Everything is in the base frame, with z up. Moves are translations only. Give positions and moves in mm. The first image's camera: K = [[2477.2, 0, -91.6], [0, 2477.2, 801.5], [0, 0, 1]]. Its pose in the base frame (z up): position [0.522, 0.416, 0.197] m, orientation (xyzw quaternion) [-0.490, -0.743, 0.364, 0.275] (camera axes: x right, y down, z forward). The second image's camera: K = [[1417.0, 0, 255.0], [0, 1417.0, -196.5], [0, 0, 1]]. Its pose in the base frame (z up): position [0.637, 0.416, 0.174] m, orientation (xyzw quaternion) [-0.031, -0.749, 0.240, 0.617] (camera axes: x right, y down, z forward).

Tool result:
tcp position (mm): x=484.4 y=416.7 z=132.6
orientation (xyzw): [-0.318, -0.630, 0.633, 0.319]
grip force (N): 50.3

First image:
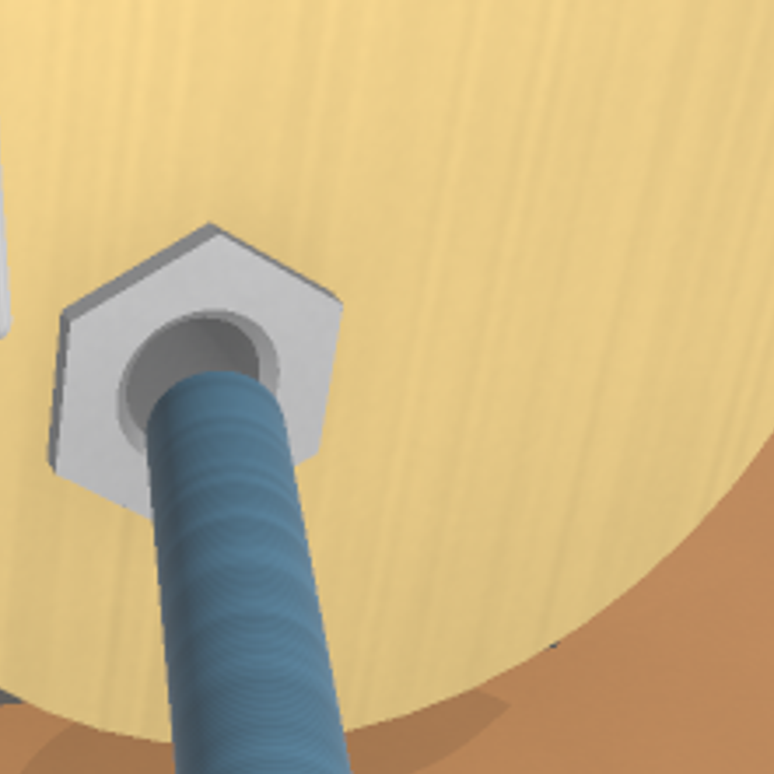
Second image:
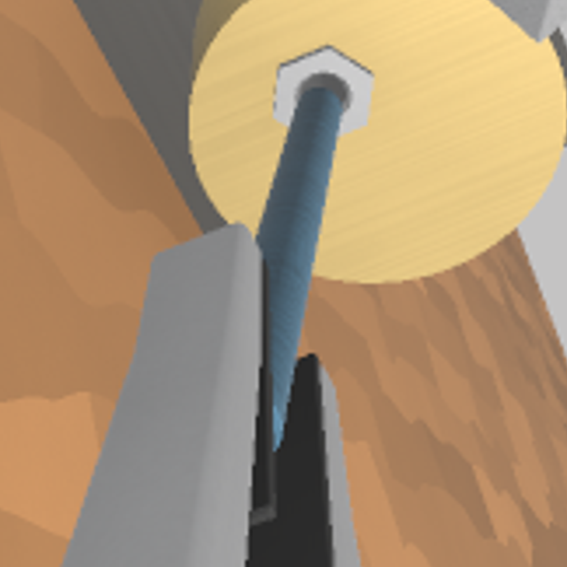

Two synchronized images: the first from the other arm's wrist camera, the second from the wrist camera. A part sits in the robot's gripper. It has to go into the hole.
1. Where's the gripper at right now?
x=484.4 y=416.7 z=132.6

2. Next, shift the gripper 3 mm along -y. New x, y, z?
x=484.4 y=413.7 z=132.6

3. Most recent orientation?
[-0.318, -0.630, 0.633, 0.319]

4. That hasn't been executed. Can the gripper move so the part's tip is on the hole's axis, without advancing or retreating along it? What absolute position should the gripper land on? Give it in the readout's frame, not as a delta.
x=484.3 y=416.9 z=133.5
